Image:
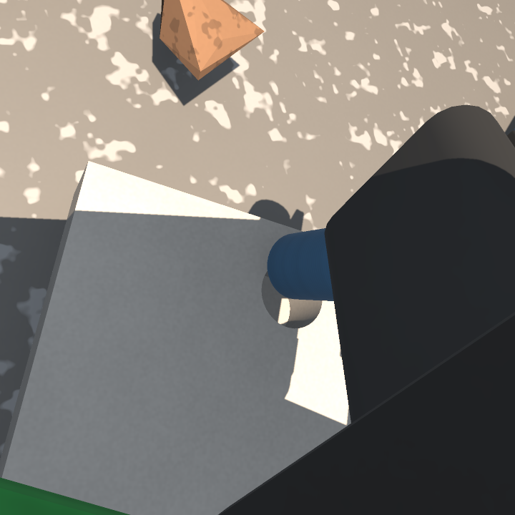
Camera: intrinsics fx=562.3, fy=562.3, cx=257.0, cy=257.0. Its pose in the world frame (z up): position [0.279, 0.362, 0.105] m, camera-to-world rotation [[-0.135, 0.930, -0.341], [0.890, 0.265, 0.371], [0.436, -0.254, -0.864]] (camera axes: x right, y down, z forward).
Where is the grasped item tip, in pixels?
(296, 266)
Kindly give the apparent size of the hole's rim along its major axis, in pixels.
70 px
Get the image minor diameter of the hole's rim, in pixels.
59 px
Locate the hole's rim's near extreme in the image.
(265, 306)
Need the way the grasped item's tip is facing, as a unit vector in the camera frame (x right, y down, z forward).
[-0.44, 0.04, 0.90]
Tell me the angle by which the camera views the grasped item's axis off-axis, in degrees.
30°
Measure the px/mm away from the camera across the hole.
4.5
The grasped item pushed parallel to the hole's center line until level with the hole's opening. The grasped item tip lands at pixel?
(292, 268)
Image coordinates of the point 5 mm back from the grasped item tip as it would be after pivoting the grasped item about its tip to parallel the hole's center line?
(310, 259)
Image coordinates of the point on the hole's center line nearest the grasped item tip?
(296, 292)
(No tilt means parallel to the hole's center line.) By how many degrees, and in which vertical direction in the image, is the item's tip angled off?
11° up
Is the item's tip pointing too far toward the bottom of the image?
No
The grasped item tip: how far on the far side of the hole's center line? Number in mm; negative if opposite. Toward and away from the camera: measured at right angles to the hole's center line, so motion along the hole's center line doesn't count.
+2.3
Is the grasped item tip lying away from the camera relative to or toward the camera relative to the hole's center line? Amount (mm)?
Away, 2.3 mm
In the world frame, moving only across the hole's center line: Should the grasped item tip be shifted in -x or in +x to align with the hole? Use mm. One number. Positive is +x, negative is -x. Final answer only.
+4.9
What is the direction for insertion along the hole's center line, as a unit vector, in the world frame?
[0.00, 0.00, -1.00]
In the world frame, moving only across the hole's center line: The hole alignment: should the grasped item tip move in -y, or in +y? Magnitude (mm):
+y, 0.7 mm
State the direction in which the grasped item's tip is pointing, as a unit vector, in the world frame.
[-0.21, -0.05, -0.98]
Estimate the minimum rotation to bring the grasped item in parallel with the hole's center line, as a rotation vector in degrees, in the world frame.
[3, -12, 0]
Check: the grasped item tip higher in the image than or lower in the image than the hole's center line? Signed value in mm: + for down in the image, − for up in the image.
-4.4
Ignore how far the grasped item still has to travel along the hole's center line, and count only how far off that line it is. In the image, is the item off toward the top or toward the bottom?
Top
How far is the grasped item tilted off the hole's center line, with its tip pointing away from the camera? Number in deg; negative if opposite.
+5
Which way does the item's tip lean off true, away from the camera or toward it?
Away
